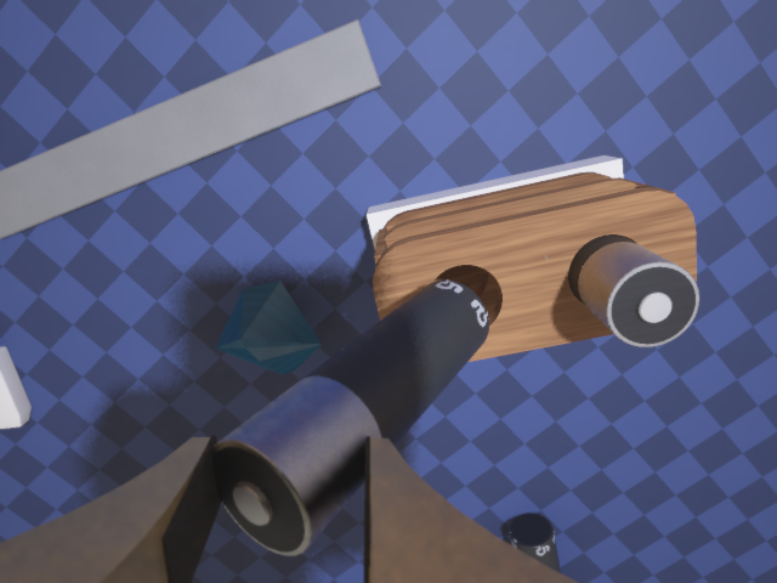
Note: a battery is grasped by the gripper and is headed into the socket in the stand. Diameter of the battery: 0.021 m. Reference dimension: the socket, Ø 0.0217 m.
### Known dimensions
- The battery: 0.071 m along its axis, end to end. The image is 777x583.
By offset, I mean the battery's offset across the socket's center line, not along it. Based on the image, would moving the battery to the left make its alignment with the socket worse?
Yes

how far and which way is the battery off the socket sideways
5 mm left

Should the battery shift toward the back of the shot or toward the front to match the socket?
Toward the back

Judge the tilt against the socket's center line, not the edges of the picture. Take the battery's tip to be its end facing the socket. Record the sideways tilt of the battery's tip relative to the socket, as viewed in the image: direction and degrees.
Right, 30°

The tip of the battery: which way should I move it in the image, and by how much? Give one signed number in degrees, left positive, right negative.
30°
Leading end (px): [451, 317]
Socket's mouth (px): [464, 301]
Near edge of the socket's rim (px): [453, 266]
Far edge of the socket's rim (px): [474, 333]
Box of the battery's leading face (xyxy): [416, 279, 490, 353]
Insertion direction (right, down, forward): [0.02, -0.33, 0.94]
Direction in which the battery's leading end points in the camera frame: [0.52, -0.36, 0.77]
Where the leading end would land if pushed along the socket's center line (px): [446, 298]
